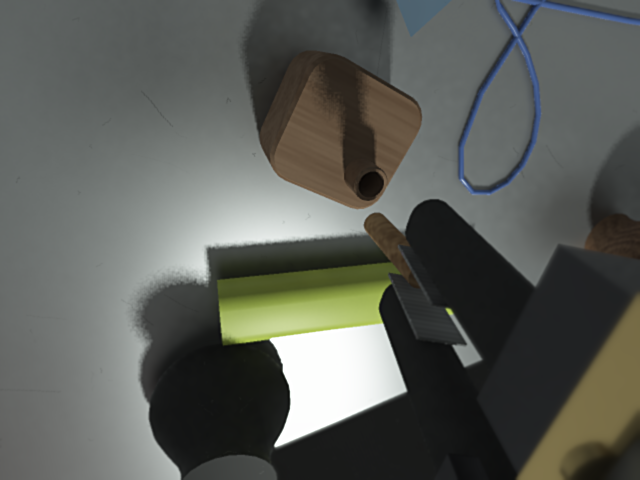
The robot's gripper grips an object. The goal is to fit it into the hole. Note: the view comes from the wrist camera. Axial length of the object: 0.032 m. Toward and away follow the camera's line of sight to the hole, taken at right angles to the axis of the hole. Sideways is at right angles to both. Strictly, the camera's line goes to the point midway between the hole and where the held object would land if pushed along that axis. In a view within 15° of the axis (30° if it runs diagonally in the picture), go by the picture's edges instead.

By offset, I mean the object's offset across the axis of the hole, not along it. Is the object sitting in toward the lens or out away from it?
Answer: out

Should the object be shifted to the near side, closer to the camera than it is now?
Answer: Yes

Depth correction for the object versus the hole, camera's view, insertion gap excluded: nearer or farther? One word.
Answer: nearer

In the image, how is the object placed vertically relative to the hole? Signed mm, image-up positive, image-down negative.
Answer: -8 mm

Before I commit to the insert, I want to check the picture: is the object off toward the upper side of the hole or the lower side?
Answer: It's off toward the lower side in the picture.
